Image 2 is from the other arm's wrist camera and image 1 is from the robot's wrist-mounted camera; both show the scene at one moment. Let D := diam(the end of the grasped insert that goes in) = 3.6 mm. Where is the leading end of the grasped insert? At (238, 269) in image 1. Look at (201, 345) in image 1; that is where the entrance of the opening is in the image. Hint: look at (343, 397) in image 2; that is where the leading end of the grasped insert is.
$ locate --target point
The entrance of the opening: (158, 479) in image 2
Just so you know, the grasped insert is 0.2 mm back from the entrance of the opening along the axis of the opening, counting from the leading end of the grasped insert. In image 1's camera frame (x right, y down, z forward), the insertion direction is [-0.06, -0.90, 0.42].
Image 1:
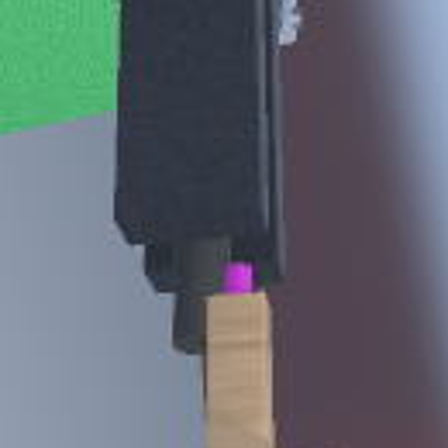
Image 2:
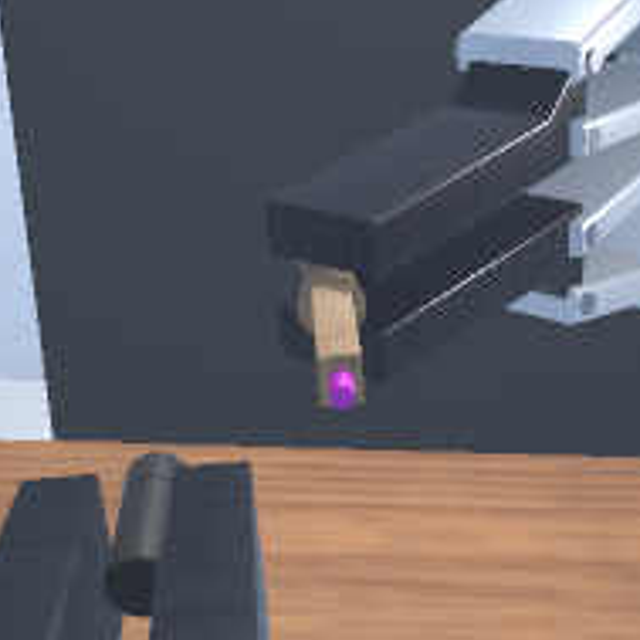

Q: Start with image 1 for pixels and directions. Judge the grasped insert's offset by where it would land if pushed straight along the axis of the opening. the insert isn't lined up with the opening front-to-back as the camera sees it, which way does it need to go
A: back, away from the camera
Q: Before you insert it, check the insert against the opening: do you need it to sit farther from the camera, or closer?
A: Farther
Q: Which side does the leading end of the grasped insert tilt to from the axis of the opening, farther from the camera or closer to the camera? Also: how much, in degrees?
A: 0°
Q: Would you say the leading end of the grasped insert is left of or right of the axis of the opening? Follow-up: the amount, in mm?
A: right, 5 mm
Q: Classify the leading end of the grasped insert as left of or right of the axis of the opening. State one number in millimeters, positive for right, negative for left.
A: 5
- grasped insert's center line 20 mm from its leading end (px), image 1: (240, 410)
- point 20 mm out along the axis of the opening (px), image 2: (170, 409)
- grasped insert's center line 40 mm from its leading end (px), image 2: (328, 283)
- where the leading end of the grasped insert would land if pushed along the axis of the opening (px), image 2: (343, 398)
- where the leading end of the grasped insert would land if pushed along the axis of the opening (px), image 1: (238, 268)
